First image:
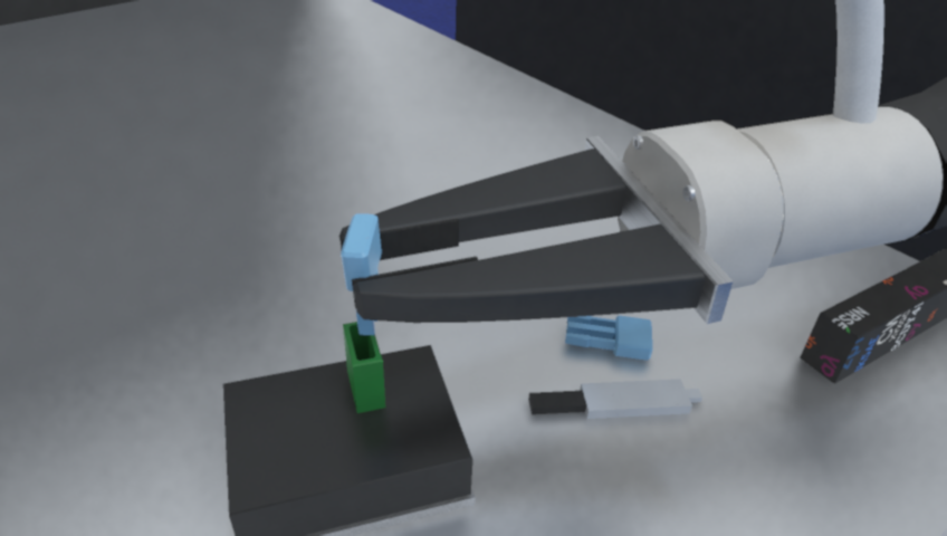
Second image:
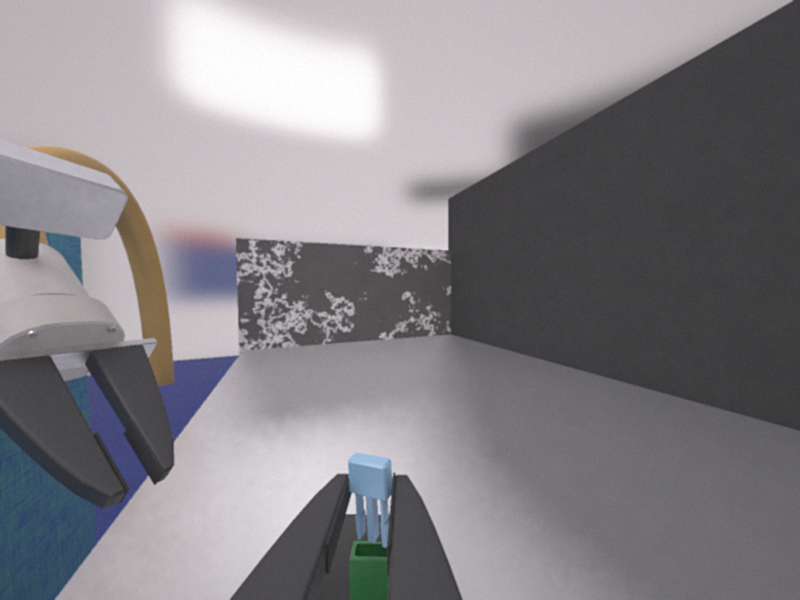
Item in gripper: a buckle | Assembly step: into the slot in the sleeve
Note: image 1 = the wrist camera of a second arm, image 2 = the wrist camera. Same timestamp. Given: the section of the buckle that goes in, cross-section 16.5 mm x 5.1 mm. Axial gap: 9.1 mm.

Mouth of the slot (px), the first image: (362, 341)
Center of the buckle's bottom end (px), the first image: (370, 318)
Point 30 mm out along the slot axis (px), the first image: (356, 273)
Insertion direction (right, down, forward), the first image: [-0.04, 0.79, 0.62]
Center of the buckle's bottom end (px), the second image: (373, 538)
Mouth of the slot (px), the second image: (373, 550)
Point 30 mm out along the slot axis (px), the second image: (373, 489)
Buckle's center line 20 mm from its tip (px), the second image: (371, 495)
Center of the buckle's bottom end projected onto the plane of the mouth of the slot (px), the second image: (374, 557)
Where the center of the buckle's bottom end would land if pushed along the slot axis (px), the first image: (372, 338)
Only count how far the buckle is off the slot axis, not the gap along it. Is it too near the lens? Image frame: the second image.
Yes
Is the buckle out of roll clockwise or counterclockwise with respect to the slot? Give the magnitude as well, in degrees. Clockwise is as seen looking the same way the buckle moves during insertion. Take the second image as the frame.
21° clockwise
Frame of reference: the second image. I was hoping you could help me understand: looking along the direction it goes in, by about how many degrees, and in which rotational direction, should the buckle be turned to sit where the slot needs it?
21° counterclockwise
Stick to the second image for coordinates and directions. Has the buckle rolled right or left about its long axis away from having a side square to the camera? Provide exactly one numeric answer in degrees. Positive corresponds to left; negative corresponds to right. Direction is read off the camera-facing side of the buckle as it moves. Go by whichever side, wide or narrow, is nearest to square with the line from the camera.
+31
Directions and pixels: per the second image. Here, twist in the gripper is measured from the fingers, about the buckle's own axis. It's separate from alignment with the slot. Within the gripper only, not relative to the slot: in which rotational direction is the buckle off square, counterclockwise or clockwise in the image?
Clockwise
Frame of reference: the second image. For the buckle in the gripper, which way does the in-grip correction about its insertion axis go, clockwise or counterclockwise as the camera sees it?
counterclockwise
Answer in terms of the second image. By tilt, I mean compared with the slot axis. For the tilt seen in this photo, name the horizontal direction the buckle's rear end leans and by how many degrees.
Left, 3°
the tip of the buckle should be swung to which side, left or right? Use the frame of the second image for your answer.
left
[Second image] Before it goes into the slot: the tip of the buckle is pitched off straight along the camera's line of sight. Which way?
Toward the lens
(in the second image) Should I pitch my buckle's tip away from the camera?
Yes.
